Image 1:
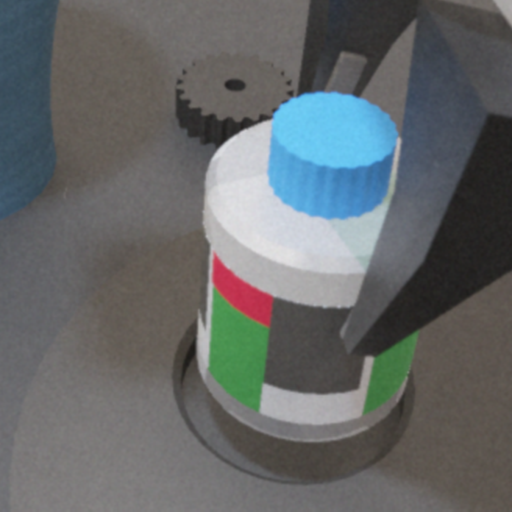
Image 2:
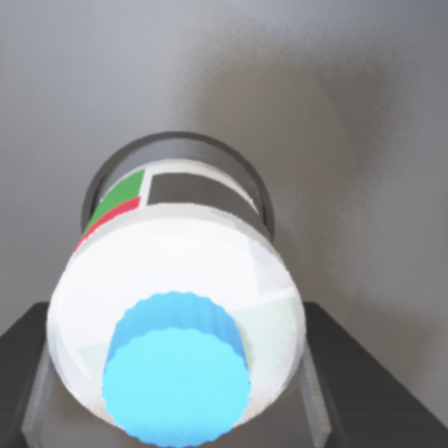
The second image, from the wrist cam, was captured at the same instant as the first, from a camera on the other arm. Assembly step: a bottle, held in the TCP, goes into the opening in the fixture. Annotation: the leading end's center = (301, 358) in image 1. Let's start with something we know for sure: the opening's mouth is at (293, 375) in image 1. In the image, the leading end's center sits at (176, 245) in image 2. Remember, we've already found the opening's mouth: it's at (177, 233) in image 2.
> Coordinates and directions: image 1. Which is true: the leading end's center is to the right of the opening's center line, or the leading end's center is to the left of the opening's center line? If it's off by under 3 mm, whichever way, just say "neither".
neither
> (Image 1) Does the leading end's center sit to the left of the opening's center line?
No
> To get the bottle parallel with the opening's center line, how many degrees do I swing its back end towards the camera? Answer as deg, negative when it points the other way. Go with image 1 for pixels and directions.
2
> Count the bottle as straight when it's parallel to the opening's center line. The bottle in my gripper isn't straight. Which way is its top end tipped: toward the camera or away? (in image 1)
Away from the camera.
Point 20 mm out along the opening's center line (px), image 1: (302, 316)
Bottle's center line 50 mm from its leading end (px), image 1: (327, 183)
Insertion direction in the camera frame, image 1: [-0.07, 0.77, 0.63]
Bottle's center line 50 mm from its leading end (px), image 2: (176, 346)
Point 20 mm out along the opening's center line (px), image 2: (173, 261)
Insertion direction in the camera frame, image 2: [0.04, -0.47, 0.88]
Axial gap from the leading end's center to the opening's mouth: 5.6 mm
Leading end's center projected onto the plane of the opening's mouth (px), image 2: (177, 238)
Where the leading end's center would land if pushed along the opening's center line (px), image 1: (299, 374)
